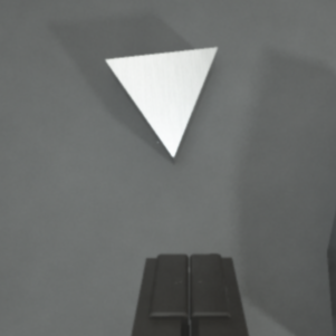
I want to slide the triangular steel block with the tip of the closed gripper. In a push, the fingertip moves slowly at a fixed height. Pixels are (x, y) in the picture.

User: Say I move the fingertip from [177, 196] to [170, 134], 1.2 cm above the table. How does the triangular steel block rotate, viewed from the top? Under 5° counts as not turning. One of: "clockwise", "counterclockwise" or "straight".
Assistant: straight
